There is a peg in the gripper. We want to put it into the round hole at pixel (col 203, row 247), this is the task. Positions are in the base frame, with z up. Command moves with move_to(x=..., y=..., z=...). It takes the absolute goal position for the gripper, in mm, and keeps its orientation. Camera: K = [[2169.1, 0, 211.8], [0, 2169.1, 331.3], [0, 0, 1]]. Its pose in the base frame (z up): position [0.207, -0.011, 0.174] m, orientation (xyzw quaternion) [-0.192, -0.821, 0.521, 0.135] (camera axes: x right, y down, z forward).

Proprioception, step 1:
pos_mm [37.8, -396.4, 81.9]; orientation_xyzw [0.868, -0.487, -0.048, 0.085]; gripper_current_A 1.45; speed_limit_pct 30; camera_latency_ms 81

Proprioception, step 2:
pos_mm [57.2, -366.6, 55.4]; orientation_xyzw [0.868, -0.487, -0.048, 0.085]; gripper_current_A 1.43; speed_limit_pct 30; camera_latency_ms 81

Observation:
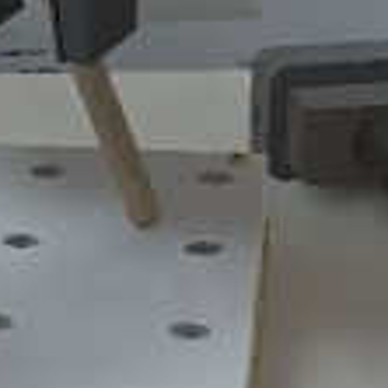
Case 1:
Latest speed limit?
30%
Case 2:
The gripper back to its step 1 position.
move_to(x=37.8, y=-396.4, z=81.9)
